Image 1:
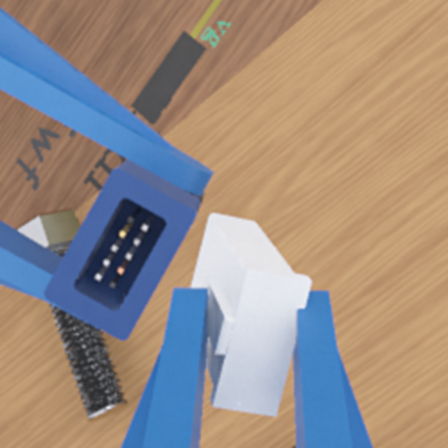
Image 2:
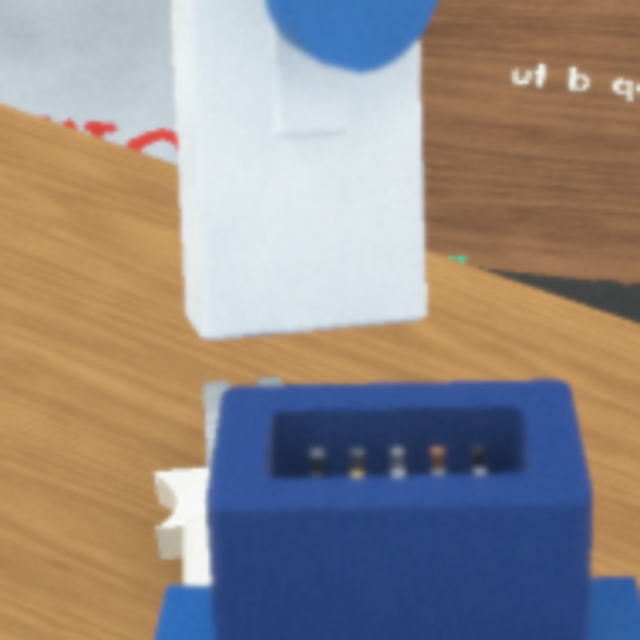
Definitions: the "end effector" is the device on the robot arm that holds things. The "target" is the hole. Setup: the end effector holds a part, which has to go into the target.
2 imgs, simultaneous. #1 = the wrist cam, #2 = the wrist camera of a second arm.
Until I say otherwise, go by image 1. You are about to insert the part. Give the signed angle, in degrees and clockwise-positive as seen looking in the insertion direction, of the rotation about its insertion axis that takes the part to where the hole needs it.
+15°

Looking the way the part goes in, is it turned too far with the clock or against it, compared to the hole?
Against it

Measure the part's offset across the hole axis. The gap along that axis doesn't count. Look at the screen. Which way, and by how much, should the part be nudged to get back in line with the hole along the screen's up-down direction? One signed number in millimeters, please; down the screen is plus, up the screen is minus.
-1.6 mm

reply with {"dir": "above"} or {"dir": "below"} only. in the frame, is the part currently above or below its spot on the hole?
{"dir": "below"}

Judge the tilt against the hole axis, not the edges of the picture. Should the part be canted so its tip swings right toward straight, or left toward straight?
Right

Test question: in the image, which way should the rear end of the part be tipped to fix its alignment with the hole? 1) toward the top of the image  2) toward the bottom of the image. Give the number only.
1

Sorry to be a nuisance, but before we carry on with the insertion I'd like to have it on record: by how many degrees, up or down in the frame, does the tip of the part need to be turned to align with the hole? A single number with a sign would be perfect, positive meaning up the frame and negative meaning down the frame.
-6°

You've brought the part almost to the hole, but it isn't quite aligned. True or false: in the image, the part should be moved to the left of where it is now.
True

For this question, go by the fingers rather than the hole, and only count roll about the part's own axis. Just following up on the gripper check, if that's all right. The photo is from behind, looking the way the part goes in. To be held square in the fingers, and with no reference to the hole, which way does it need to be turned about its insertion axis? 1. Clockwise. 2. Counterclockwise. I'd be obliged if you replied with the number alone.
2
